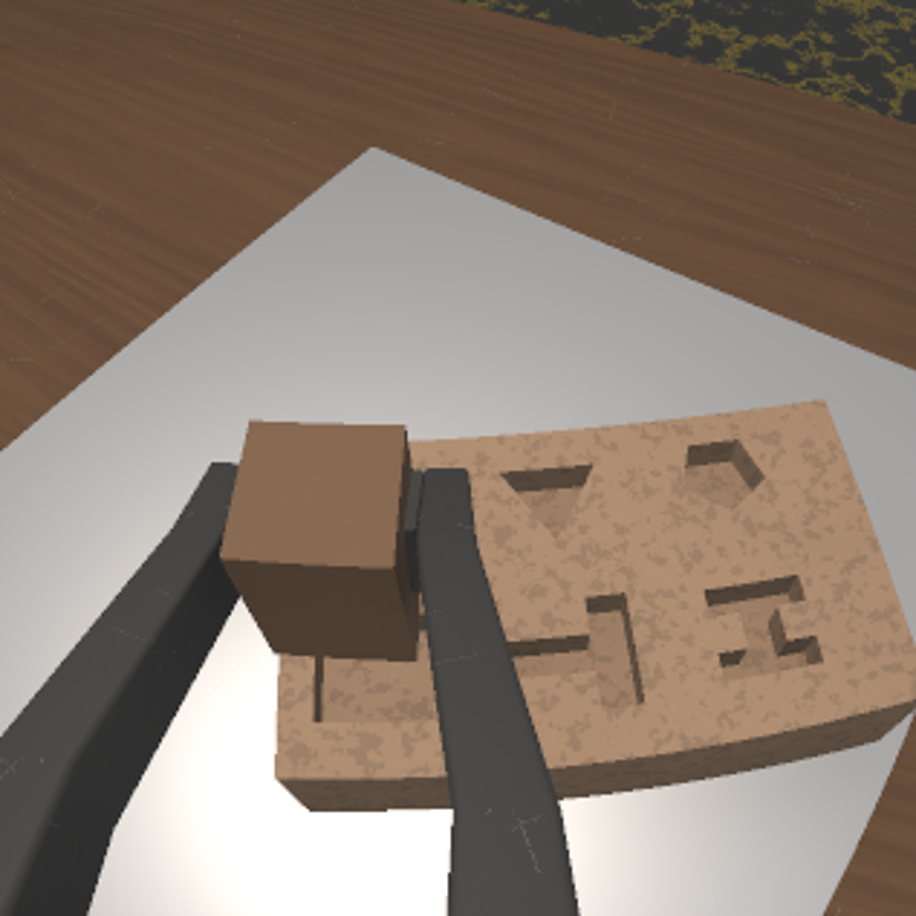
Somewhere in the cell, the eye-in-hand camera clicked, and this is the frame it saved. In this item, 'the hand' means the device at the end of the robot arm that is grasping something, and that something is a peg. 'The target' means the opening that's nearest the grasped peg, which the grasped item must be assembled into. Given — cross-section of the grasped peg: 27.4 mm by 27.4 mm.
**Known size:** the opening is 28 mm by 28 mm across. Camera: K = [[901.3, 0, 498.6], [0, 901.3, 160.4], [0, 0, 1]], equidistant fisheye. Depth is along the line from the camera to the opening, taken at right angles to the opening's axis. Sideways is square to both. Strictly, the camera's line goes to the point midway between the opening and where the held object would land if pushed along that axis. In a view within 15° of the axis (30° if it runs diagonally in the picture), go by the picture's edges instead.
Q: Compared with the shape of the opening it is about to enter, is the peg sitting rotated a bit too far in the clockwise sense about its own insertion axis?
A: Yes

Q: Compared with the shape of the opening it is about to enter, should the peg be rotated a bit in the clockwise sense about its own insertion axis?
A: No

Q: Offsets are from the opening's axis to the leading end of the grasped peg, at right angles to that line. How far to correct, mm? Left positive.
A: 1.1 mm

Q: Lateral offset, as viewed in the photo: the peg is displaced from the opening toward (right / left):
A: Right
